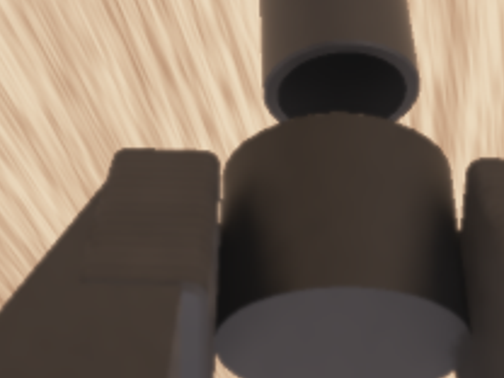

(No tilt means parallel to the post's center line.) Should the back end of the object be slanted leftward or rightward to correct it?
It should be slanted rightward.
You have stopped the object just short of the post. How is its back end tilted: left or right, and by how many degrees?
Left, 3°
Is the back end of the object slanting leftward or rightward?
It slants leftward.
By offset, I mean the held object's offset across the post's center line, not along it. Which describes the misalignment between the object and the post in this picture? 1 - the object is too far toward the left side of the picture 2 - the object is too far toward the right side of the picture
1
